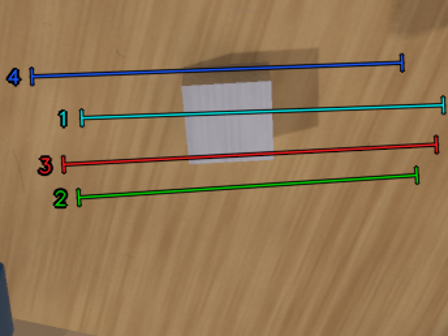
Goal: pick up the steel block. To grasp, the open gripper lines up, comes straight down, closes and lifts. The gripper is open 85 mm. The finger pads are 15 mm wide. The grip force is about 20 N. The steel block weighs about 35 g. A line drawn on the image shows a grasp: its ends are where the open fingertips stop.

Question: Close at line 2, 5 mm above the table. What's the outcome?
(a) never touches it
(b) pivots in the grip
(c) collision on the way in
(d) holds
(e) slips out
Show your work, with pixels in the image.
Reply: Open fingertips: (78, 197) and (416, 175)
Way in: clear.
Between the pads: nothing. They close 3 mm to the side of it.
Answer: a
